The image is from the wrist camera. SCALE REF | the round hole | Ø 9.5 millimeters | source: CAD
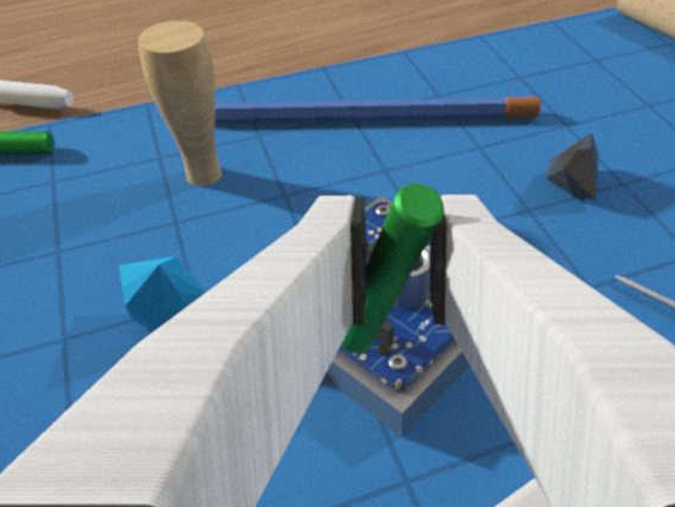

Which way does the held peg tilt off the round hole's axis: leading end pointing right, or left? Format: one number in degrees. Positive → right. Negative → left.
-12.9

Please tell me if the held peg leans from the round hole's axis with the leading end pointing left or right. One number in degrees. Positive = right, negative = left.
-12.9

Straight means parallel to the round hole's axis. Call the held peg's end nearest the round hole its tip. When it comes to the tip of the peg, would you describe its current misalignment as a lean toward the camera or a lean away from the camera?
Away

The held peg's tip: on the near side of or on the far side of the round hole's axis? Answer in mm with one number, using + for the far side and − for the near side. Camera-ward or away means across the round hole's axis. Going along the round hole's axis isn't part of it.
-28.8

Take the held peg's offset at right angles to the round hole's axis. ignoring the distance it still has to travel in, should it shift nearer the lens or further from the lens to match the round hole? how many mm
further from the lens, 28.8 mm

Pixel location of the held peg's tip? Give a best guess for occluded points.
[355, 337]

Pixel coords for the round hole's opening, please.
[408, 258]

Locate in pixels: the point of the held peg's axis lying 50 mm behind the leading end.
[403, 239]

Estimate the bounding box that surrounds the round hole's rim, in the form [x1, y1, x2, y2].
[391, 246, 424, 270]

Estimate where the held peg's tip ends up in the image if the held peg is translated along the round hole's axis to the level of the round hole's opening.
[355, 341]
